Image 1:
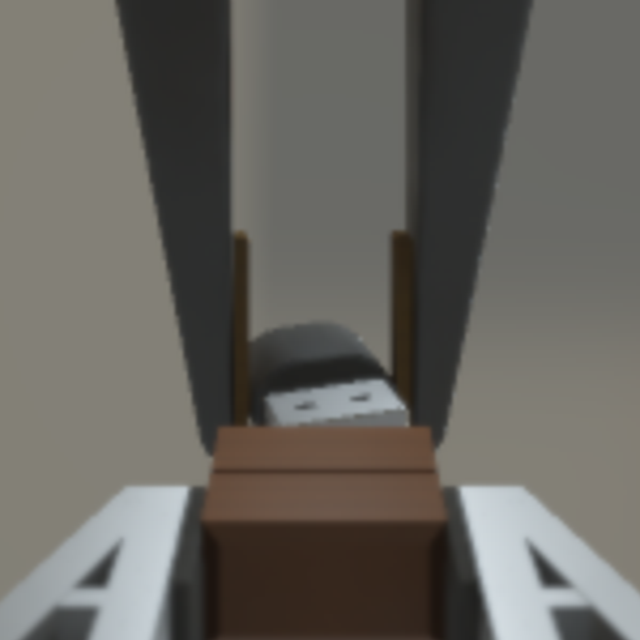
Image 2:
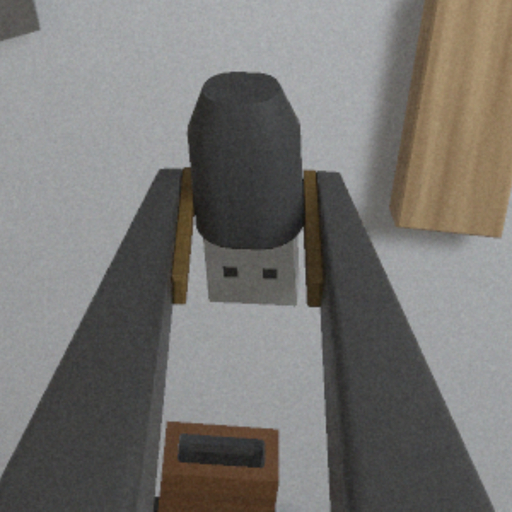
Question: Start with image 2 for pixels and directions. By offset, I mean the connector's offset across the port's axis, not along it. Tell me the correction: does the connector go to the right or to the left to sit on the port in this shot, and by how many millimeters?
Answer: To the left, 2 millimeters

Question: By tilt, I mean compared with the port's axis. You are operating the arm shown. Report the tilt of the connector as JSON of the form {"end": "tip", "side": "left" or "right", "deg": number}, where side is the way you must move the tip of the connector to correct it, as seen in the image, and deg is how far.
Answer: {"end": "tip", "side": "left", "deg": 9}

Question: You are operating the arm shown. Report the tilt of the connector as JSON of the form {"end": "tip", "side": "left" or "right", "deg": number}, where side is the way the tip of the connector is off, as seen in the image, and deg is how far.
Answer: {"end": "tip", "side": "right", "deg": 9}

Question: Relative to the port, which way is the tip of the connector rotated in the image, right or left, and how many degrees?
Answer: Right, 9 degrees

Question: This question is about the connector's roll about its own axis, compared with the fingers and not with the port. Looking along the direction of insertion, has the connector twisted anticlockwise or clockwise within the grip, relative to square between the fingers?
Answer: clockwise

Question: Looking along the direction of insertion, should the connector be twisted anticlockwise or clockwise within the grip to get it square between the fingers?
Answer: anticlockwise

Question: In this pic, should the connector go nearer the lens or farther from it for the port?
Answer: Nearer

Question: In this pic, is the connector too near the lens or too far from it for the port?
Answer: Too far

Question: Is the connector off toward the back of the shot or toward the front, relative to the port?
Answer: Toward the back

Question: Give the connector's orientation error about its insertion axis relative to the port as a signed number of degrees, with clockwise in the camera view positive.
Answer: 7°
